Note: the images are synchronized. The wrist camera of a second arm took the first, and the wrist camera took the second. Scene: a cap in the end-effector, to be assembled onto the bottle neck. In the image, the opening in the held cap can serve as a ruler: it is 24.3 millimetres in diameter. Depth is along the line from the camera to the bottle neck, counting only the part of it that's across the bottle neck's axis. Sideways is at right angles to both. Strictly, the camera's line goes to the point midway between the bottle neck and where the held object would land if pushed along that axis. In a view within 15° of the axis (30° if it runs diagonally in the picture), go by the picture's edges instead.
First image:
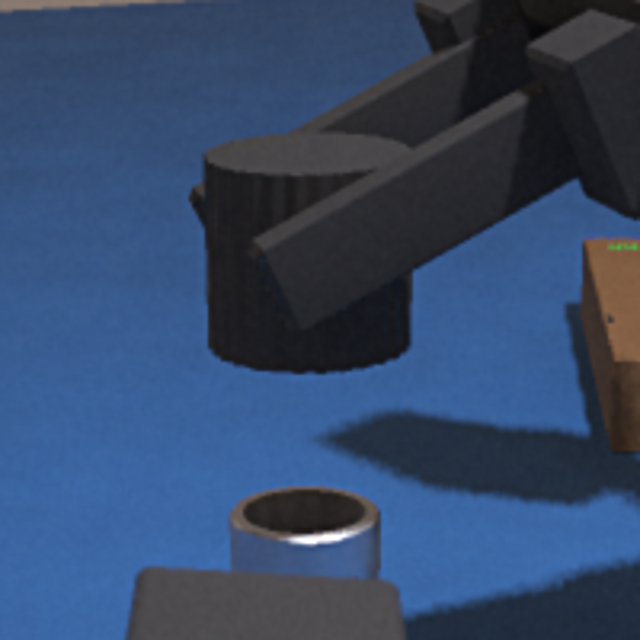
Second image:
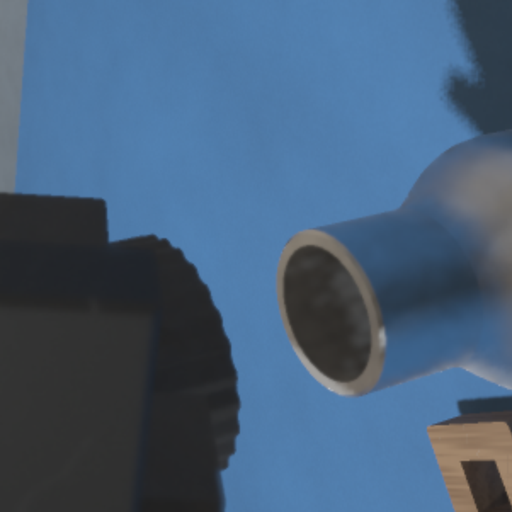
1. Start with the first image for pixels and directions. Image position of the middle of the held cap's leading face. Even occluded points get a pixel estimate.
(309, 343)
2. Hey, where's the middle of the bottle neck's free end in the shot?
(304, 511)
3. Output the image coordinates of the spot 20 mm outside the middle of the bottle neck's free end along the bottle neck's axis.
(302, 385)
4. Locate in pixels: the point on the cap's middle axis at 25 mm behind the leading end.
(307, 177)
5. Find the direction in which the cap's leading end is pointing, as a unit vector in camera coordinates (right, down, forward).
[0.03, 0.93, 0.37]
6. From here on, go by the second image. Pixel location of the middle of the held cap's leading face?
(172, 352)
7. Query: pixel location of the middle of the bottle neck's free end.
(324, 312)
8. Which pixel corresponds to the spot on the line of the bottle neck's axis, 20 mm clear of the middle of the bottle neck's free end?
(202, 345)
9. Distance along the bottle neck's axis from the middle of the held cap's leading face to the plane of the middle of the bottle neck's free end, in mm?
26 mm
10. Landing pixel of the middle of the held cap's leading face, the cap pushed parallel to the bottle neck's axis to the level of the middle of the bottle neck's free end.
(333, 309)
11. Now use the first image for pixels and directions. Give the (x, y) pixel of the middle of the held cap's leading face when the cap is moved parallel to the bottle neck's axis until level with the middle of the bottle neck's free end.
(311, 506)
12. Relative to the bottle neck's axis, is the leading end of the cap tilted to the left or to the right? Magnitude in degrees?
0 degrees
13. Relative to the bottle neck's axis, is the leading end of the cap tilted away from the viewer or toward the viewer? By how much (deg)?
0 degrees
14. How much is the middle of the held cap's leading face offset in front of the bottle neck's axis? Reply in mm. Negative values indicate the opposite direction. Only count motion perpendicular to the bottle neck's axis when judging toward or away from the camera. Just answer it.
-2
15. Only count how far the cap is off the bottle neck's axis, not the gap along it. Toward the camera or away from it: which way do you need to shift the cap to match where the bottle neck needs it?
Toward
